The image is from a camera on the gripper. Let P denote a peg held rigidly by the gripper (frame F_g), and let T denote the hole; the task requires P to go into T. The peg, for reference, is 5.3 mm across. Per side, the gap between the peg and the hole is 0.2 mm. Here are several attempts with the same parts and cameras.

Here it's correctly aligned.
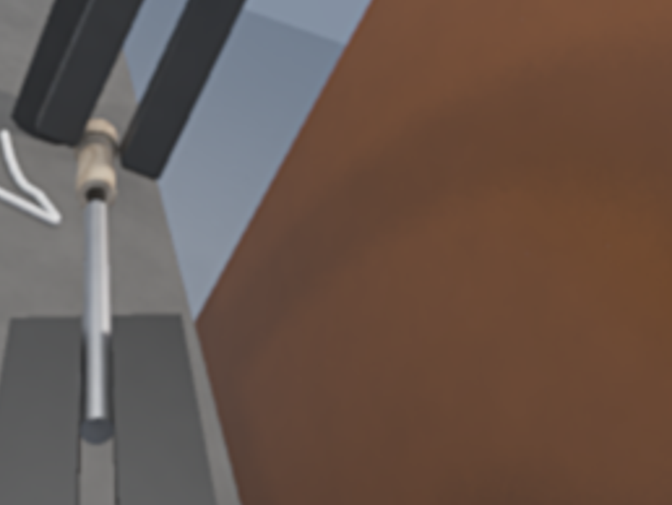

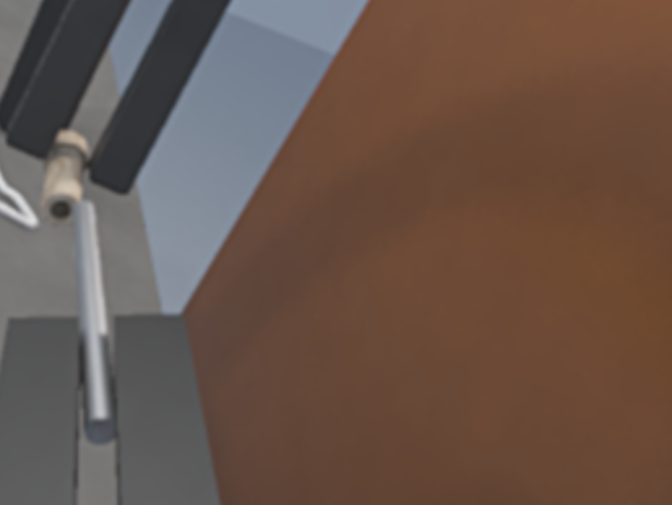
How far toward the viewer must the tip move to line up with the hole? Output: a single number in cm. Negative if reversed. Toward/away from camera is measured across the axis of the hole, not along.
-0.35
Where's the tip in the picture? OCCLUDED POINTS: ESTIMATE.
(83, 210)

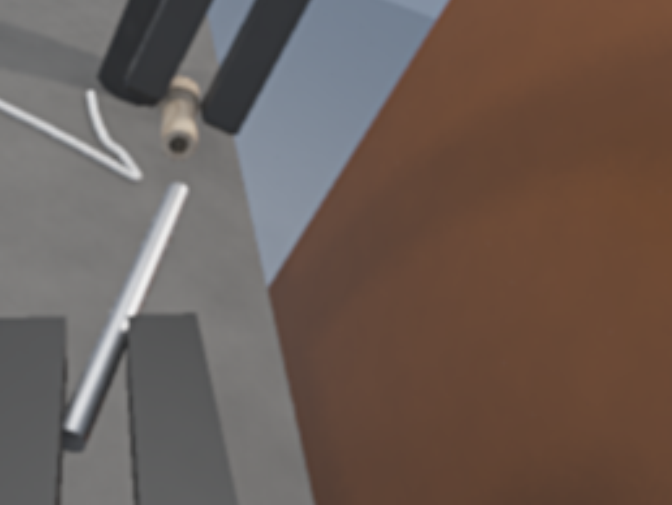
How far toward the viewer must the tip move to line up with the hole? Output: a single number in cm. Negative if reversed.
-0.18
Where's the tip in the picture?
(177, 192)

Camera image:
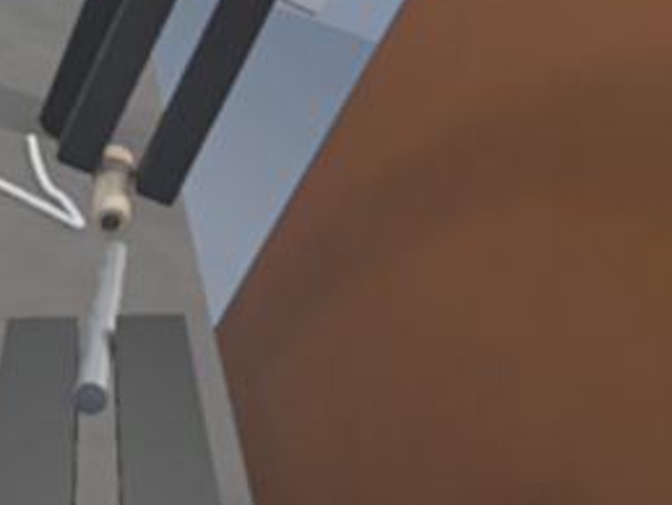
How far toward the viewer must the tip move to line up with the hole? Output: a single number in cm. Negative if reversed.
-0.12
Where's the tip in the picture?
(115, 252)

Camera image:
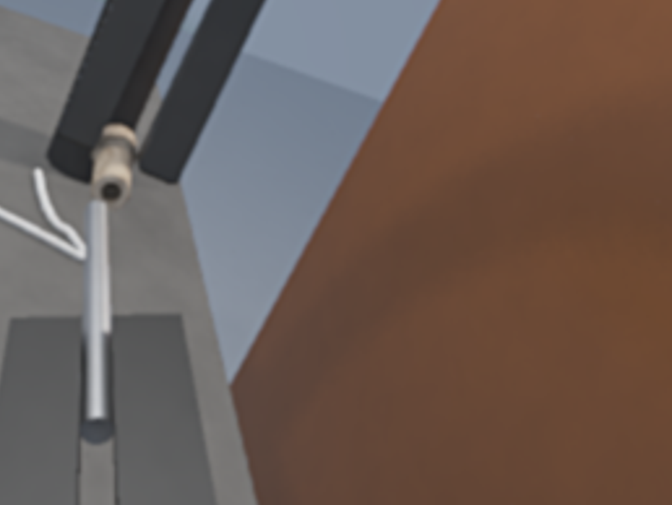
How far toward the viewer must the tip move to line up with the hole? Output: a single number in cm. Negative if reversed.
0.18
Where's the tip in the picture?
(96, 210)

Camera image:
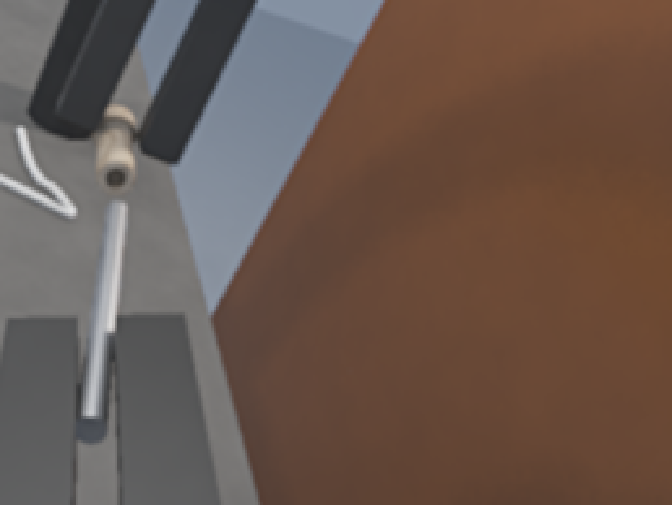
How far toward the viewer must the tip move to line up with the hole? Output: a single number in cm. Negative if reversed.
0.35
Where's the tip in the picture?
(116, 211)

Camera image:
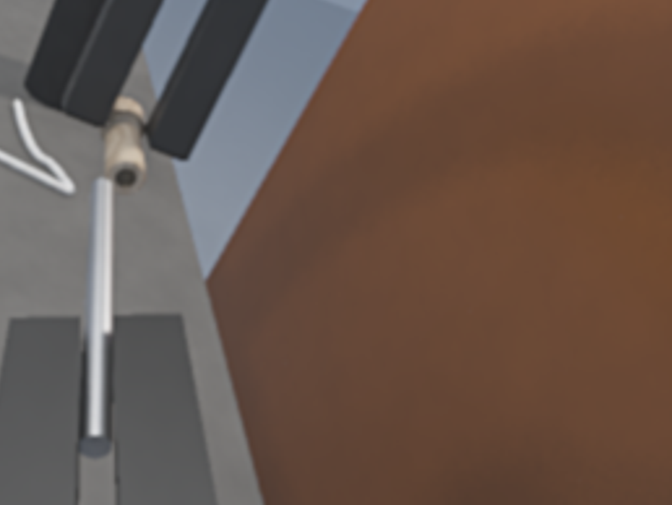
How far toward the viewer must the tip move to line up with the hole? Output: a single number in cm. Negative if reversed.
-0.09
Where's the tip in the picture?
(101, 187)

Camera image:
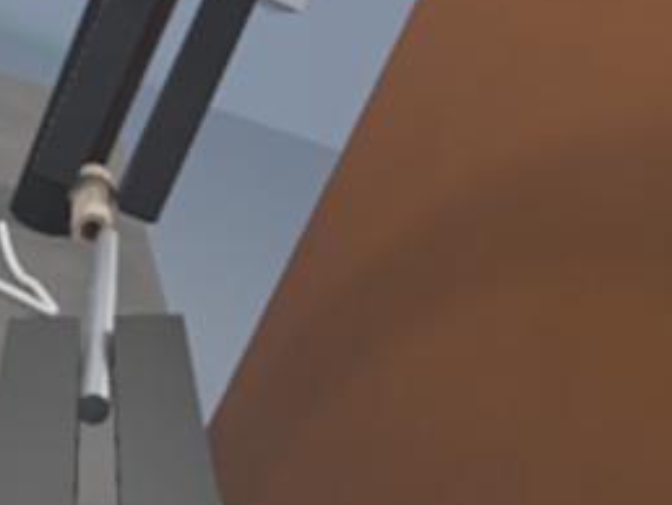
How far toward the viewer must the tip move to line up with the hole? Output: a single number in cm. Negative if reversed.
0.13
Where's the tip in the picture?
(107, 239)
